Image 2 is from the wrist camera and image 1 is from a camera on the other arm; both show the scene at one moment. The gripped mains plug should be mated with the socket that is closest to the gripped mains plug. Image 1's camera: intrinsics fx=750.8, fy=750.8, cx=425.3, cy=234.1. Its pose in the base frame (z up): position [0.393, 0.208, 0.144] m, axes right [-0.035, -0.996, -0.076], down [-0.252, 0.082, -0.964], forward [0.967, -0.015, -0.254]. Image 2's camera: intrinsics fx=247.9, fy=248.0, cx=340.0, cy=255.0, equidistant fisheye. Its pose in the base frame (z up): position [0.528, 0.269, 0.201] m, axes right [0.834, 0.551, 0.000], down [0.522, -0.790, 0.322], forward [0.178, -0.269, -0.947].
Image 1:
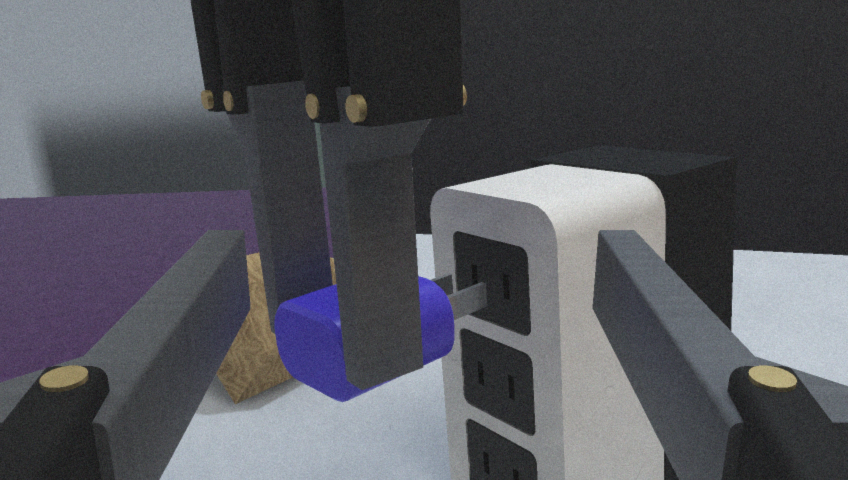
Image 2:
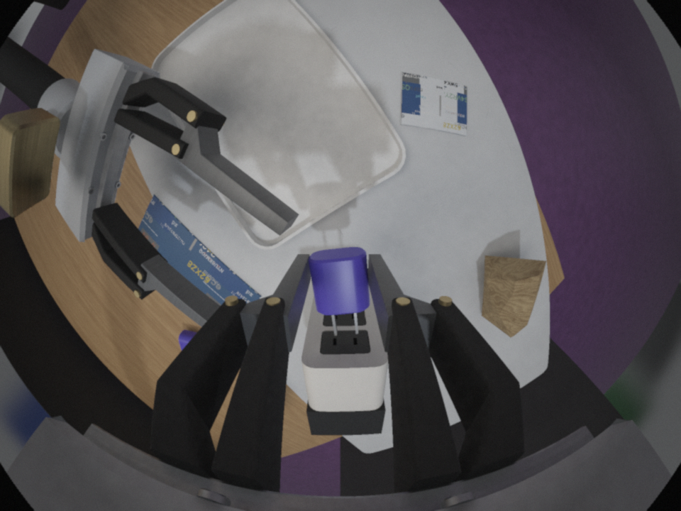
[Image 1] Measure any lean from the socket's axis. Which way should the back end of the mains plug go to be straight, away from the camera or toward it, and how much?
Away from the camera, 4.2 degrees.

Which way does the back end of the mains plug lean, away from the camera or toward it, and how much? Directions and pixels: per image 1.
Toward the camera, 4.2 degrees.

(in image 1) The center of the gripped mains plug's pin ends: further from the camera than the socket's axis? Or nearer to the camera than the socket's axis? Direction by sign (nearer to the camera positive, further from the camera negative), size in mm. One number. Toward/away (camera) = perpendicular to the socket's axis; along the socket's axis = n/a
-1

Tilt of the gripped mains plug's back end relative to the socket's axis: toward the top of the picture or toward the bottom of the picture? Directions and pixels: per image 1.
down

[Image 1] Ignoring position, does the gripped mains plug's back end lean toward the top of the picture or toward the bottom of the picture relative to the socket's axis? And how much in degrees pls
down, 2.6°

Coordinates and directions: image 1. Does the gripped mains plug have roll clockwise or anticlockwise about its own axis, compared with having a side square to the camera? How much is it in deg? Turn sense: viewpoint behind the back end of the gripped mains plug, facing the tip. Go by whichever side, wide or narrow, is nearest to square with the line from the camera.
clockwise, 26.0°
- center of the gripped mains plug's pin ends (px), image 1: [468, 288]
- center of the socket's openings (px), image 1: [490, 281]
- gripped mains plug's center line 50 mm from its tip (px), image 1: [309, 351]
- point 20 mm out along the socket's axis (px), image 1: [431, 301]
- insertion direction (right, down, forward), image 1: [0.80, -0.21, 0.56]
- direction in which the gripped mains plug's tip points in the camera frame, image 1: [0.74, -0.24, 0.63]
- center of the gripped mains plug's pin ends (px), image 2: [346, 332]
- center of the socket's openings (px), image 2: [345, 341]
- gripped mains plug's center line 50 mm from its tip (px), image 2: [337, 253]
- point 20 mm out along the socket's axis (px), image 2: [344, 314]
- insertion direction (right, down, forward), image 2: [0.02, 0.95, 0.32]
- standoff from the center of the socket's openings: 7 mm
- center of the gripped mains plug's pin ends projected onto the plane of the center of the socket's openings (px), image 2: [346, 341]
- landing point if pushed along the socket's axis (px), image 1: [487, 282]
